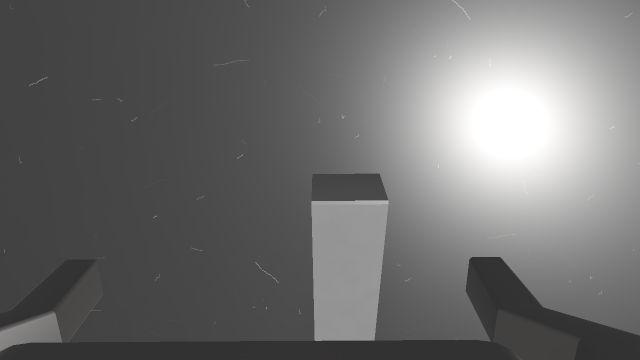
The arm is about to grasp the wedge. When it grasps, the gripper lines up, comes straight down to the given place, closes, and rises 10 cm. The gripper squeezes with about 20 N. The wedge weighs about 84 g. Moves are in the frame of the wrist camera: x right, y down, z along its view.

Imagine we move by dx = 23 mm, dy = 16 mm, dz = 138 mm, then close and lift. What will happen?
It's held firmly, and lifts cleanly.
